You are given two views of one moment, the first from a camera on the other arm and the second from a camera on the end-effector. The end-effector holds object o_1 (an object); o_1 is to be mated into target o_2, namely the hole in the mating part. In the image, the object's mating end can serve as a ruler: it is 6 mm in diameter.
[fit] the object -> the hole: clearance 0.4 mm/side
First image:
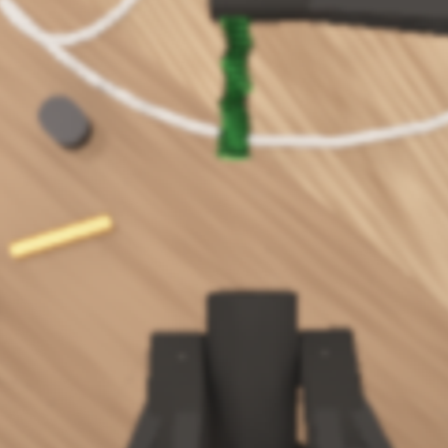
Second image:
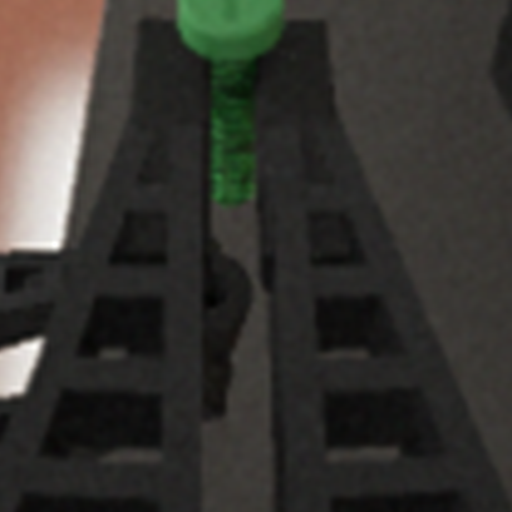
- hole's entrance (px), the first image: (252, 292)
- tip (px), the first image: (233, 157)
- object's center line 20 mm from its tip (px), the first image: (237, 27)
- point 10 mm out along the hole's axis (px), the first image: (251, 226)
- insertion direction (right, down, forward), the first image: [0.01, 0.99, -0.15]
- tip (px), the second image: (231, 189)
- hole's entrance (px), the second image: (204, 287)
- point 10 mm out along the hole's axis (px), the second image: (216, 249)
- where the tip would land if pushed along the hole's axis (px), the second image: (206, 271)
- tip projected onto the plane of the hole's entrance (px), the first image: (234, 292)
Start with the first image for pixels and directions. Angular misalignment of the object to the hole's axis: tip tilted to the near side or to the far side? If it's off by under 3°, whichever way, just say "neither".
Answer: far side
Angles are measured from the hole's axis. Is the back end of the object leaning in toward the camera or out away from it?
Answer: toward
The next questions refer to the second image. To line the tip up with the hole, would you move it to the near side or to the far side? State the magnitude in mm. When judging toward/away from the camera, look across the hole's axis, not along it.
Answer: near side, 2.6 mm
